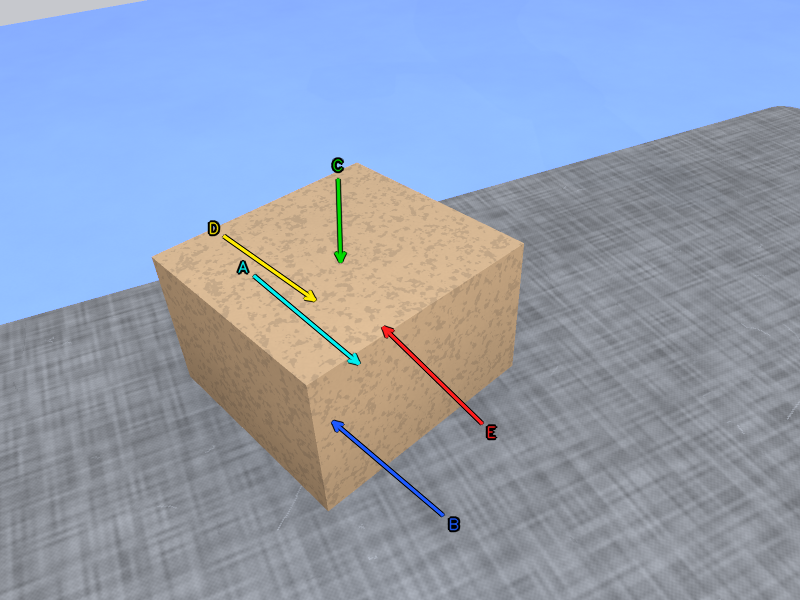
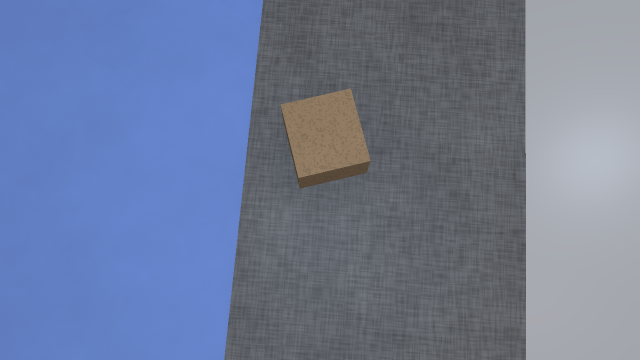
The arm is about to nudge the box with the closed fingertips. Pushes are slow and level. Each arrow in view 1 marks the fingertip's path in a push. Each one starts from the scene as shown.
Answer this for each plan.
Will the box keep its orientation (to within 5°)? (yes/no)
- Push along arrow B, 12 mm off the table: no
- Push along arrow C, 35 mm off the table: no
